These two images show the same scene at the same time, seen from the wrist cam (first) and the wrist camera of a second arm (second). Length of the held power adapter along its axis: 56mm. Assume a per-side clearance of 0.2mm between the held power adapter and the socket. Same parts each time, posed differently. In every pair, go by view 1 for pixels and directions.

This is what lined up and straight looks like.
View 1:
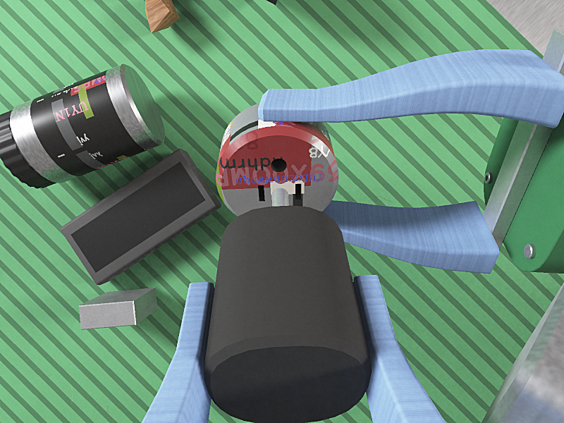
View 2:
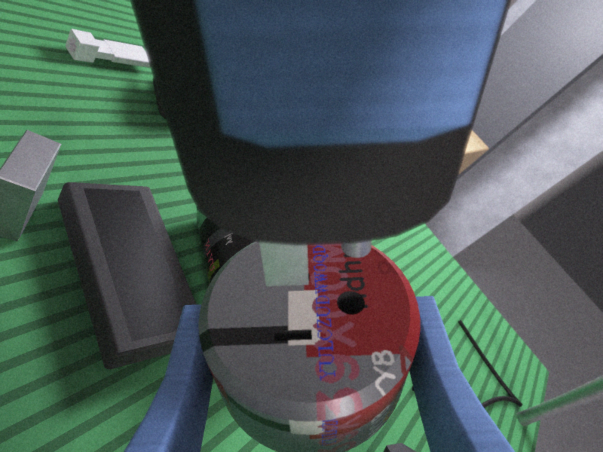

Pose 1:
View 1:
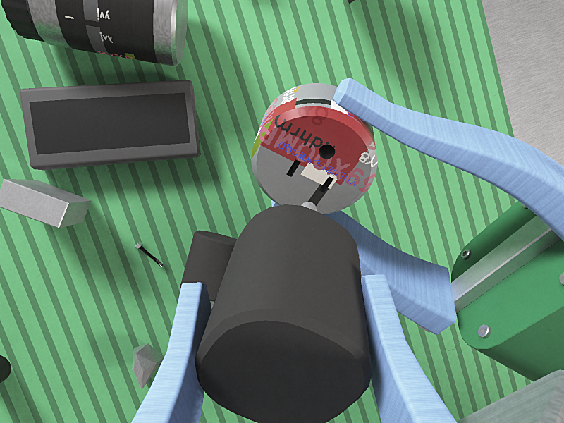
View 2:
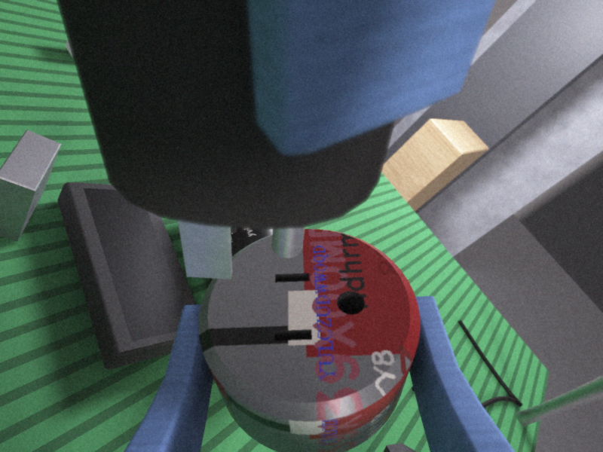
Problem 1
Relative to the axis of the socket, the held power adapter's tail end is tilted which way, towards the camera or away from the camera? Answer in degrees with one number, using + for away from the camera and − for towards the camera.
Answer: -7.4

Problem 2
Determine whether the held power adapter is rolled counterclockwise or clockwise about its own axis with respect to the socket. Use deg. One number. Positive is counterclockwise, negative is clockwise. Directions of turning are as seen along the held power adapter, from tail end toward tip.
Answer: -1.7

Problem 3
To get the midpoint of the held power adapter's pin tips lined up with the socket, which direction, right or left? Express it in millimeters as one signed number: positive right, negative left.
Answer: 4.2

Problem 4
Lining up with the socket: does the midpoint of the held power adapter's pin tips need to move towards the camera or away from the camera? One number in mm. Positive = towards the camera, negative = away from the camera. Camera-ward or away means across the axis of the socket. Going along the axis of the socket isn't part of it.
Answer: 10.2
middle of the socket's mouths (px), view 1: (317, 165)
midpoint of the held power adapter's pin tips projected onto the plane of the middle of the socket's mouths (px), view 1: (302, 189)
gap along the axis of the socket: 17.3 mm

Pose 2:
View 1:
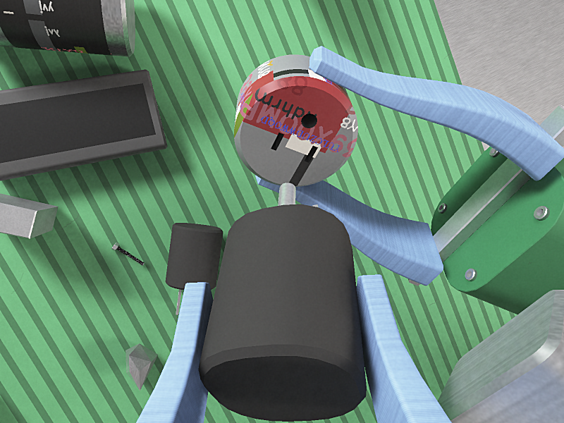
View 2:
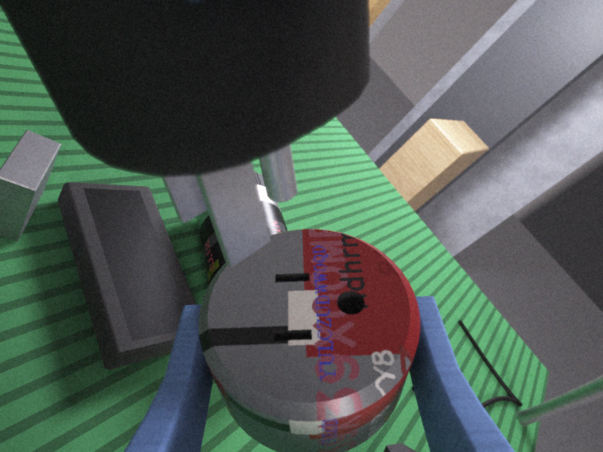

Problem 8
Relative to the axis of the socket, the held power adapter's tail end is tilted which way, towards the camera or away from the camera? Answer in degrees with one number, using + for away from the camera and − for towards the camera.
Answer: 1.8

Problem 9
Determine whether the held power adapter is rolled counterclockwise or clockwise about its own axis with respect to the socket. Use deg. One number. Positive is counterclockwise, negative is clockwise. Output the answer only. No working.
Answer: 40.4

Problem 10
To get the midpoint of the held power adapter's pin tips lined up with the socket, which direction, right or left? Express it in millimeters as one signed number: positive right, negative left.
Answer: 5.3

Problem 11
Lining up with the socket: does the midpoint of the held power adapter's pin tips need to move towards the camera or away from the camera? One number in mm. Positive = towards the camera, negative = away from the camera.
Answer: 8.3
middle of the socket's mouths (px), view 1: (301, 135)
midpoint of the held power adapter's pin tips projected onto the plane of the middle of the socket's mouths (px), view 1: (288, 159)
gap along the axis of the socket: 24.1 mm
